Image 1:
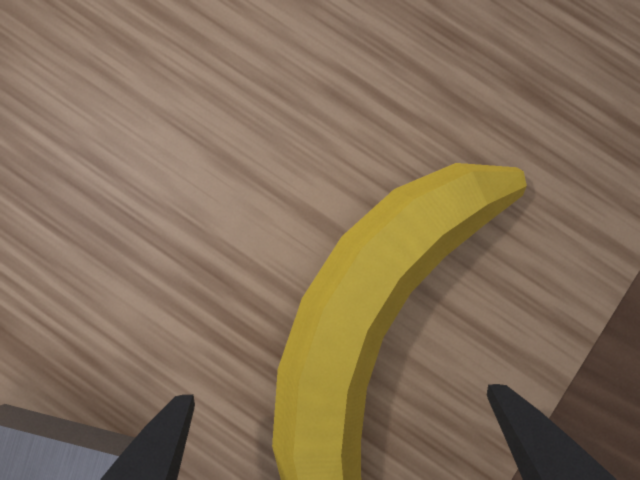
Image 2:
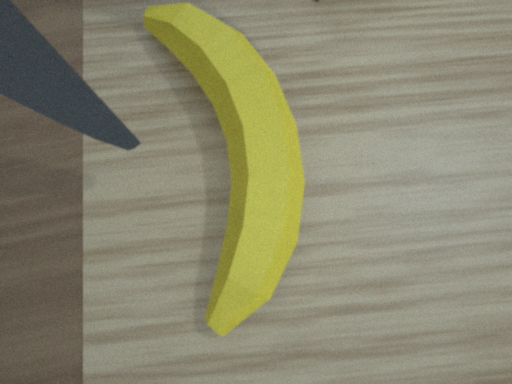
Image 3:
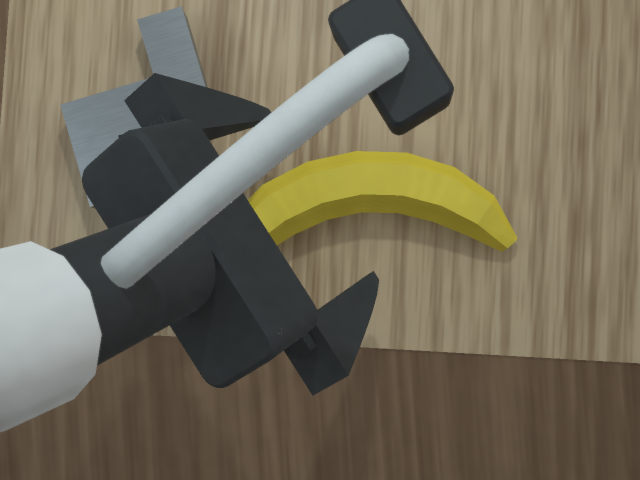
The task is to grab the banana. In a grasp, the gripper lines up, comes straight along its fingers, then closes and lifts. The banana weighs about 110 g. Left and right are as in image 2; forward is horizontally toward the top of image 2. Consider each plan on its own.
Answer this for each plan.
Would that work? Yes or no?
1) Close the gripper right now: No
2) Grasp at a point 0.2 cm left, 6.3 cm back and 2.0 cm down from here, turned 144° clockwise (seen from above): No
